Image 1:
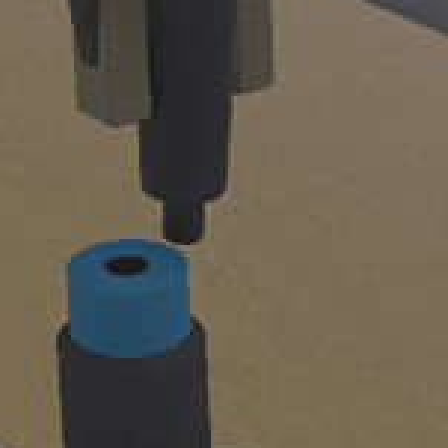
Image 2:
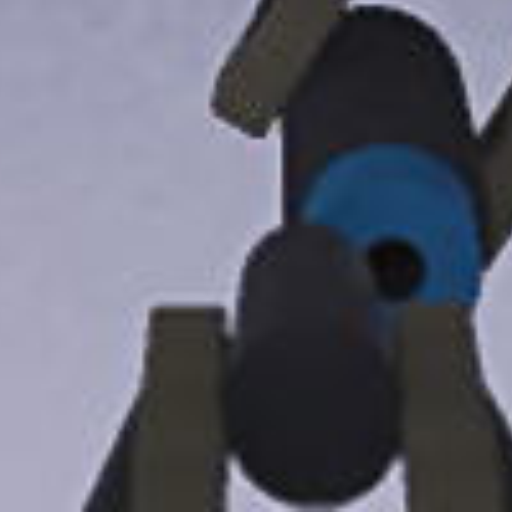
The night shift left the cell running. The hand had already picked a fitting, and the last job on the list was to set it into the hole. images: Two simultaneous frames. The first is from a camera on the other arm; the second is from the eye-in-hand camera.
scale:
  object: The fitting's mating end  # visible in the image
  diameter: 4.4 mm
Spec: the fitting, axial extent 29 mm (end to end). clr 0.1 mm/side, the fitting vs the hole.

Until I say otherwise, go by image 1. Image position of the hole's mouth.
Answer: [126, 265]
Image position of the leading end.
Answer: [183, 234]
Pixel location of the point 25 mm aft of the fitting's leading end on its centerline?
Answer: [186, 13]
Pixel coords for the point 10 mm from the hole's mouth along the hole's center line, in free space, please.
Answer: [121, 174]
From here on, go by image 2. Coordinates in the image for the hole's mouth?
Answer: [393, 270]
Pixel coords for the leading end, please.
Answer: [304, 263]
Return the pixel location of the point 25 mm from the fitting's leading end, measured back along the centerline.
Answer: [312, 389]
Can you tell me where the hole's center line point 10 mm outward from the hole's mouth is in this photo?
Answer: [400, 333]
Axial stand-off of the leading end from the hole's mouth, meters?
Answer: 0.0022 m
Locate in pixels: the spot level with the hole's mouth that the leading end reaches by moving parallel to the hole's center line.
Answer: [303, 250]
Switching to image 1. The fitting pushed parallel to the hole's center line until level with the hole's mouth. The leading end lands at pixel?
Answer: [184, 253]
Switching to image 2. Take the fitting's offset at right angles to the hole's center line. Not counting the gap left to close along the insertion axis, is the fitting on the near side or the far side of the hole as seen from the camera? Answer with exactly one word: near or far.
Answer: near
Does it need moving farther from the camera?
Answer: Yes.
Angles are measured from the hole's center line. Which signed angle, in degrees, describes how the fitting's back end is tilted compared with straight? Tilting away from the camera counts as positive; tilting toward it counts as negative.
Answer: -7°
